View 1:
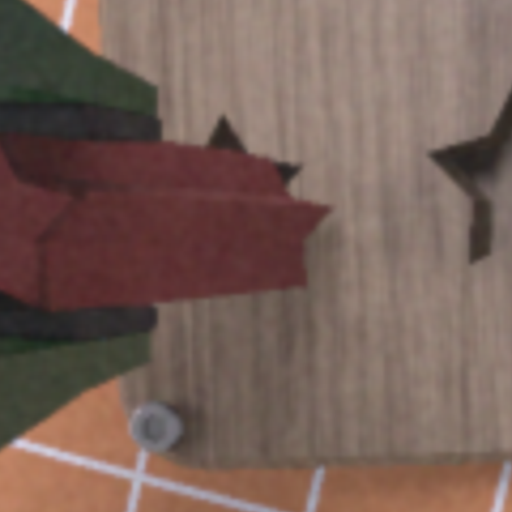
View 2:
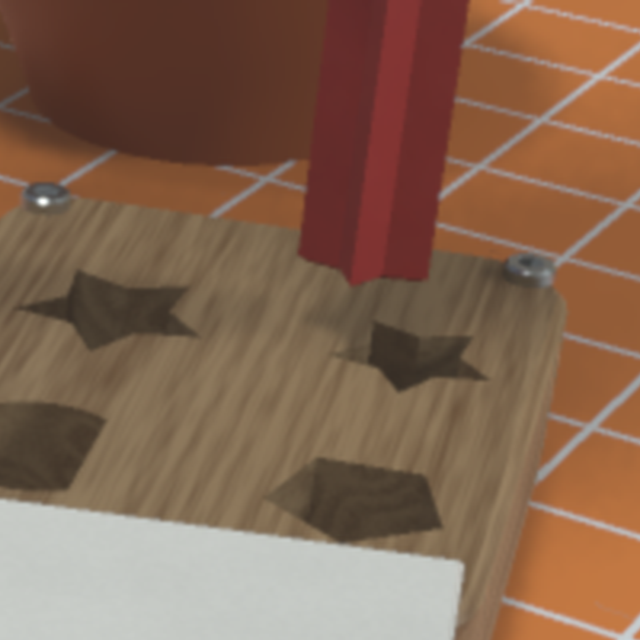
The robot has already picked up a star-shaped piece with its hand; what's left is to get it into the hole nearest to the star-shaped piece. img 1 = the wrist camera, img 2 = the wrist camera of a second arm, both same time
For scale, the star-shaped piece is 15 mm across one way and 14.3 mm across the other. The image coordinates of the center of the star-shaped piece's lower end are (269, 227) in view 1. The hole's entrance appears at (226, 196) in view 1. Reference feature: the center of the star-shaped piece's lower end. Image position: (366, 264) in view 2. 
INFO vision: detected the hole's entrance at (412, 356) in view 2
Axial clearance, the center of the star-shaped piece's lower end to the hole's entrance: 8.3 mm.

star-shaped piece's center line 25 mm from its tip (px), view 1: (207, 227)
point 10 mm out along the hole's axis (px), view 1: (202, 194)
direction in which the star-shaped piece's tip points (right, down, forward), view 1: [0.25, 0.01, 0.97]
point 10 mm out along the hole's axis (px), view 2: (425, 274)
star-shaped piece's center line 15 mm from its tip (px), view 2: (384, 137)
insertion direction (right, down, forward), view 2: [-0.02, 0.80, 0.60]
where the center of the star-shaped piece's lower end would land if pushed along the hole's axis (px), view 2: (357, 332)
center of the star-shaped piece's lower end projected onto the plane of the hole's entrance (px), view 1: (286, 228)

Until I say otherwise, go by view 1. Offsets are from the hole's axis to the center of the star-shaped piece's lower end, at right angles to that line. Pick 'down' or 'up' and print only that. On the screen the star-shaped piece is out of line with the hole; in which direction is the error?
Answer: down

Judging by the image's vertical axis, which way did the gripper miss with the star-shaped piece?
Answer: Down

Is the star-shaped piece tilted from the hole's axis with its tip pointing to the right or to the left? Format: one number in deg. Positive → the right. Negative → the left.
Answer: 0

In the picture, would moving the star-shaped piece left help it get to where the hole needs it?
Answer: Yes

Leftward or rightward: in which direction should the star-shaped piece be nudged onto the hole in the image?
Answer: Leftward

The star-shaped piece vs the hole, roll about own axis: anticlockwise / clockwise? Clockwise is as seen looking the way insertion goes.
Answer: clockwise

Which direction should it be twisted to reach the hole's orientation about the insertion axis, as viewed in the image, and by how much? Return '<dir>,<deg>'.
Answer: counterclockwise,4

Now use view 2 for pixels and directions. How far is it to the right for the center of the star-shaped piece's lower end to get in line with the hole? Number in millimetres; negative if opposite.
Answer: 6.5

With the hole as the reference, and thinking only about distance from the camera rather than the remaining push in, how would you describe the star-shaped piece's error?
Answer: Further from the camera than the target
